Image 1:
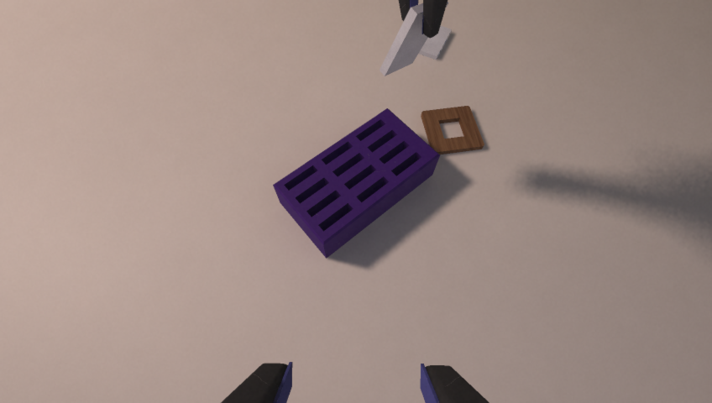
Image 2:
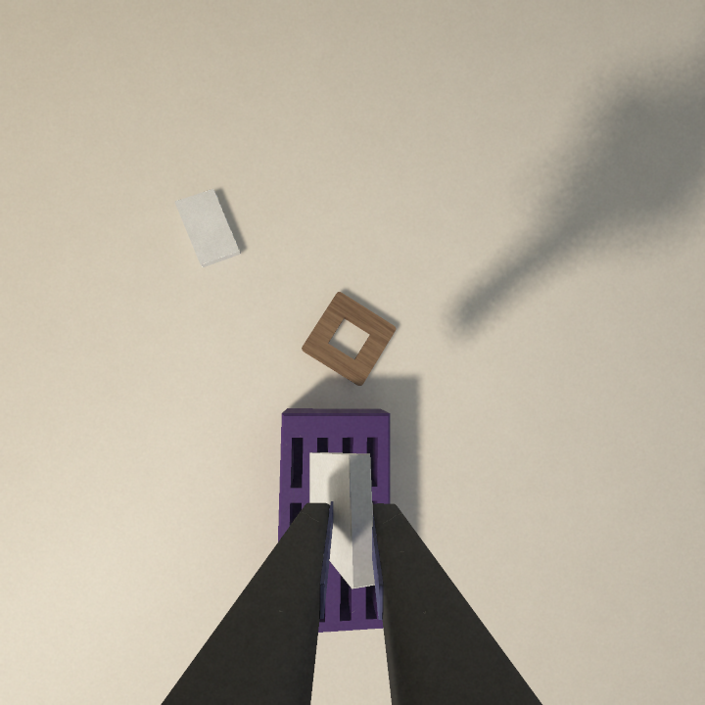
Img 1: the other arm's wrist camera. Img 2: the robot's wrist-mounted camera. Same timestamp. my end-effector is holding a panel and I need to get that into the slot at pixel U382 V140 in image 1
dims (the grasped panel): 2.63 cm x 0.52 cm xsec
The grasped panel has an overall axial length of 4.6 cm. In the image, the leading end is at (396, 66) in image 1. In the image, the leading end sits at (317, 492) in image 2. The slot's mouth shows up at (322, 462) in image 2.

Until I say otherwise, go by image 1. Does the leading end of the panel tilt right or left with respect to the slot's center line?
Left

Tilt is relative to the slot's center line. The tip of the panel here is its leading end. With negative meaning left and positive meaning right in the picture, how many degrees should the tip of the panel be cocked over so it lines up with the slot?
17°

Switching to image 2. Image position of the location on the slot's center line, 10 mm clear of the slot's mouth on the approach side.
(322, 467)

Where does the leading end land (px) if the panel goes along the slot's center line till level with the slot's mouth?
(317, 449)

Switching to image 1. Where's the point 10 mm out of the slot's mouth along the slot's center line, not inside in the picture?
(383, 133)

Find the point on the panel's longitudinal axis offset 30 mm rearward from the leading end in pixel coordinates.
(417, 28)

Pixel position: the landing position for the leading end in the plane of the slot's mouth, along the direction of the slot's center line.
(386, 134)

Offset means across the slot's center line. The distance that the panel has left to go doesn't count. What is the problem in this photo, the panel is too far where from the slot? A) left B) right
B

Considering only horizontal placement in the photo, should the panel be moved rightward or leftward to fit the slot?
It should be moved leftward.

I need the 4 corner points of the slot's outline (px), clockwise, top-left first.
(367, 147), (392, 129), (397, 134), (372, 152)

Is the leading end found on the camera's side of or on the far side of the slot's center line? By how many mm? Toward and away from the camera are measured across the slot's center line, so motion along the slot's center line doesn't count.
Far side, 7.1 mm
